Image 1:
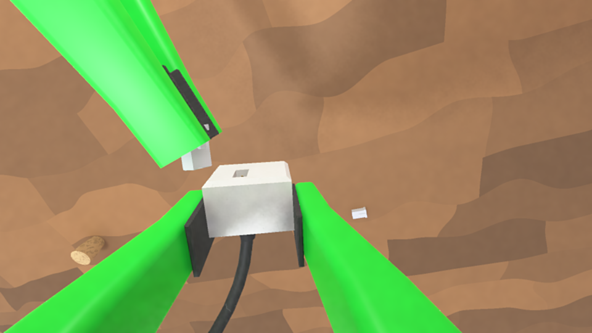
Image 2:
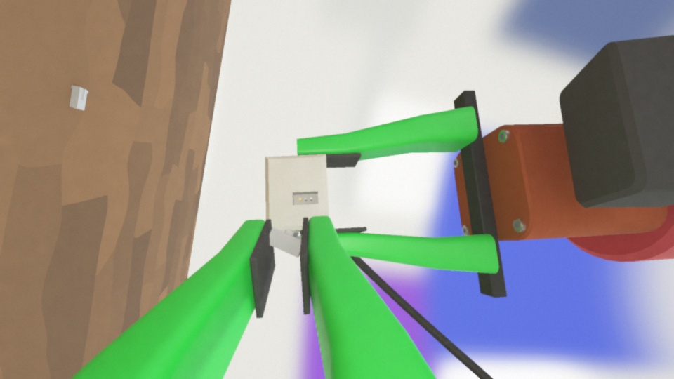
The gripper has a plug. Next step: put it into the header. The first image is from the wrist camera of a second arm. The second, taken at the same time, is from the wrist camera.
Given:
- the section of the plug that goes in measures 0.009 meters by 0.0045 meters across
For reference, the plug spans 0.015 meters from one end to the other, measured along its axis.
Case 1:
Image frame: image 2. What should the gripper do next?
Tilt the plug's back end 7° right and 2° up in the image, pivoting on its leading end. Twist it 27° counterclockwise, as seen from its back end. Shift the plug 3.2 mm right and 15.4 mm up in the image. Then slide it straight in.
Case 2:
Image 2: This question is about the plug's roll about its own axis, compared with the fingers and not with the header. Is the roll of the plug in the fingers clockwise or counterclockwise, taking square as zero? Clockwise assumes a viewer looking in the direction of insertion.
clockwise
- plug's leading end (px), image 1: [198, 168]
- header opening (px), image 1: [241, 173]
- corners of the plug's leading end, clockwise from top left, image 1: [183, 170], [202, 166], [211, 165], [193, 170]
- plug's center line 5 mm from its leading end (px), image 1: [196, 153]
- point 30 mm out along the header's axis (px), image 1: [231, 80]
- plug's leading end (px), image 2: [295, 241]
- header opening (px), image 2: [305, 198]
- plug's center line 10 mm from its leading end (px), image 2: [288, 241]
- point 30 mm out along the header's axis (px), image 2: [299, 180]
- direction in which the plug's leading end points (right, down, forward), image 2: [0.07, 0.15, 0.99]
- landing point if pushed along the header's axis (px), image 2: [295, 241]
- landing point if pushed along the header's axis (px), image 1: [198, 172]
